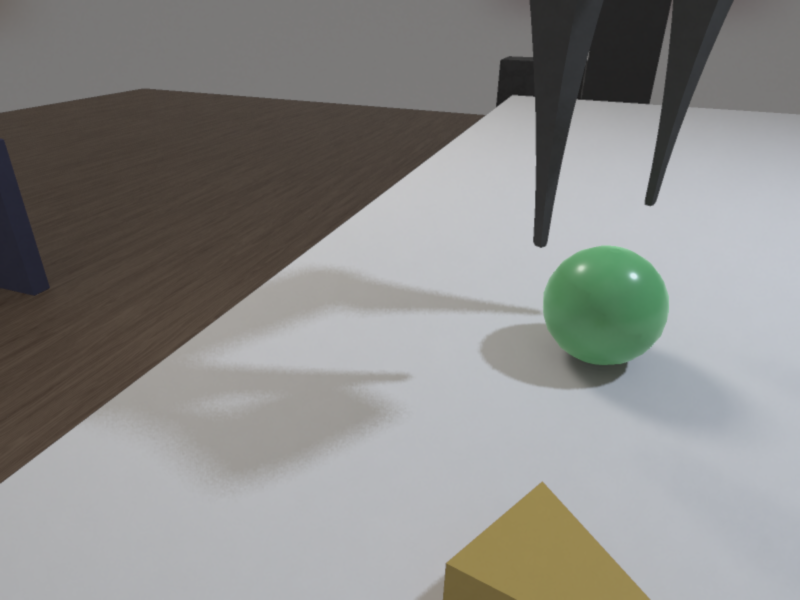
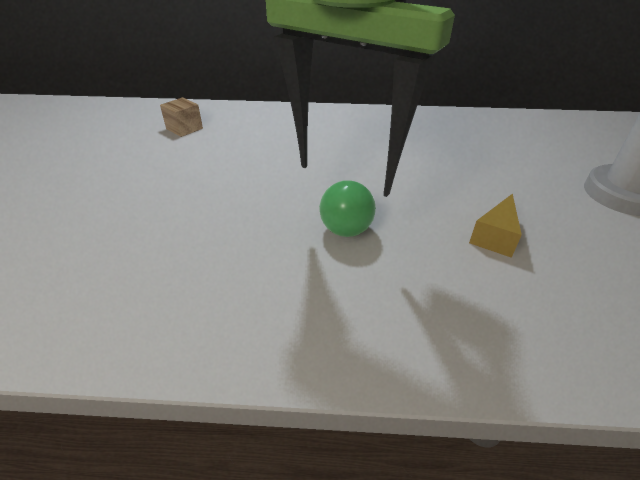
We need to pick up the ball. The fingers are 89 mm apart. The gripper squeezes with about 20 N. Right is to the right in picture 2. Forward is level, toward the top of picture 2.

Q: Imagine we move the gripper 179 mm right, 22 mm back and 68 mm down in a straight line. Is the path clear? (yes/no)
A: no
